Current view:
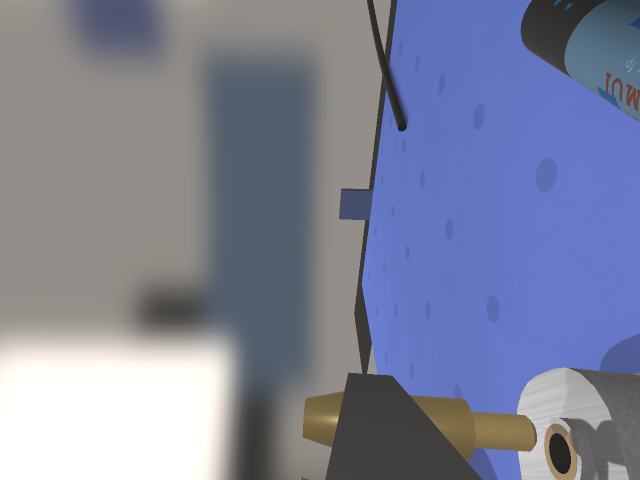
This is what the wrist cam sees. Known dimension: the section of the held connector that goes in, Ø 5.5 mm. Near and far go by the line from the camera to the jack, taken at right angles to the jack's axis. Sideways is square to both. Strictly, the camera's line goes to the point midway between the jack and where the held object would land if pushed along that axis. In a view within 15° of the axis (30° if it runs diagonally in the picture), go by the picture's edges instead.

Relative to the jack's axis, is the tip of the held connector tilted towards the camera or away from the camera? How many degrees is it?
Towards, 2°

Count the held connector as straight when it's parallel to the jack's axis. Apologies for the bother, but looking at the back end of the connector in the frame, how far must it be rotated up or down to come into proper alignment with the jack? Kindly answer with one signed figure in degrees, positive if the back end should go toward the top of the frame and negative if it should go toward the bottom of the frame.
+2°

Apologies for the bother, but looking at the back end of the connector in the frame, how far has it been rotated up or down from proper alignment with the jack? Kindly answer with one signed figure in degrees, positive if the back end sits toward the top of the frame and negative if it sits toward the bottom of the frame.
-2°

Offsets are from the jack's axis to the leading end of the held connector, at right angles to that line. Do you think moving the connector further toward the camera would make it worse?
No

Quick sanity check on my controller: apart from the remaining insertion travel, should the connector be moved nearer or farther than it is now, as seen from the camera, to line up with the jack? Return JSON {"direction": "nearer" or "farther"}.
{"direction": "nearer"}
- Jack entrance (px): (559, 453)
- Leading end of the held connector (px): (531, 433)
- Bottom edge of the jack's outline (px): (562, 474)
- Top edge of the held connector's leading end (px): (529, 420)
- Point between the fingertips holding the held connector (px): (365, 411)
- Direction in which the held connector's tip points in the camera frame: [1.00, 0.06, -0.03]
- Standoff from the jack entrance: 3.9 mm
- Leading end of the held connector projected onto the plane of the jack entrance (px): (554, 436)
